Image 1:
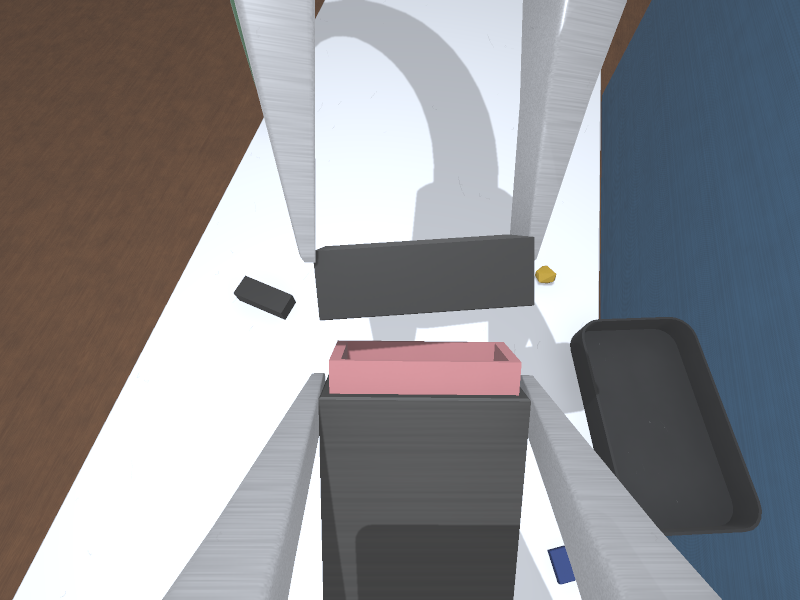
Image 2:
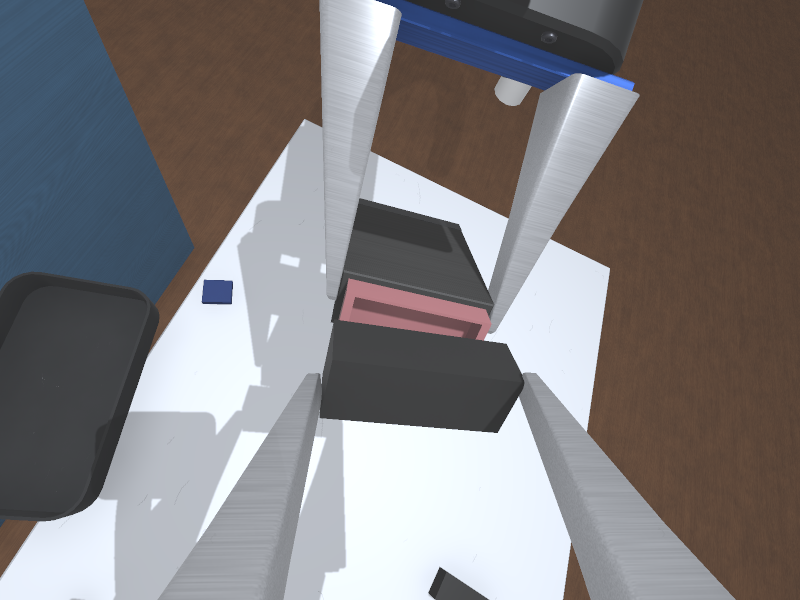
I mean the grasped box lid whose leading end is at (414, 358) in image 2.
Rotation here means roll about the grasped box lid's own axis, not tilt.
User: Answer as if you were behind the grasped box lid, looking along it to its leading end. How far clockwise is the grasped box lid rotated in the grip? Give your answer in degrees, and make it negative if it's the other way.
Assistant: 13.8
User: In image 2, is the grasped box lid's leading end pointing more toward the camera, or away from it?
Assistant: away
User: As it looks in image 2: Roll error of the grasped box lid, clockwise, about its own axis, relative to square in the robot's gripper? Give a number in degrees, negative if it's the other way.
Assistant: 13.8
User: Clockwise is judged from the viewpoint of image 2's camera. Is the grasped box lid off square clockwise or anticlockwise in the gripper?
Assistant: clockwise
